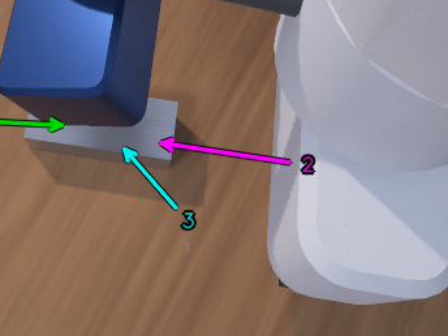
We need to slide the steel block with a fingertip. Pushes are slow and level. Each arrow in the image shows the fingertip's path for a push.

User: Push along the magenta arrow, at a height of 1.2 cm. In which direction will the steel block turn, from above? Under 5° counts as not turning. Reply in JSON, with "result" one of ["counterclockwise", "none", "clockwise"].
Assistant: {"result": "none"}
